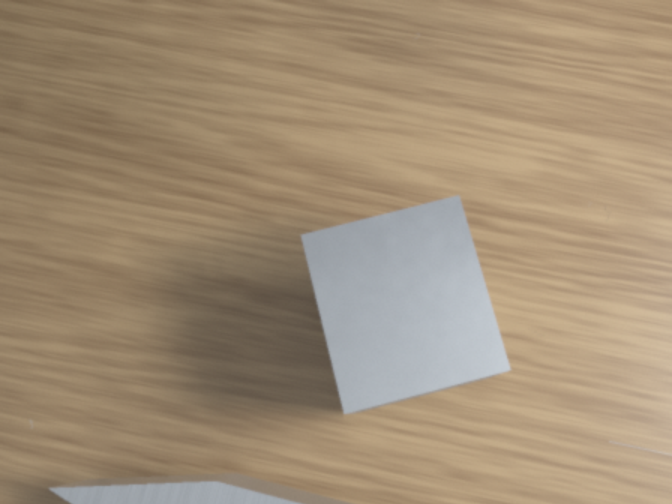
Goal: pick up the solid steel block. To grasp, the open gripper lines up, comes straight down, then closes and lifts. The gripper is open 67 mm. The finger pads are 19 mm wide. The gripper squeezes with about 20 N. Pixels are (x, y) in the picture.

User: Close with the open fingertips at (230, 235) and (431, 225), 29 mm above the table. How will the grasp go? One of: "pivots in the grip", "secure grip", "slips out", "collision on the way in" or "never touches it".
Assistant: collision on the way in
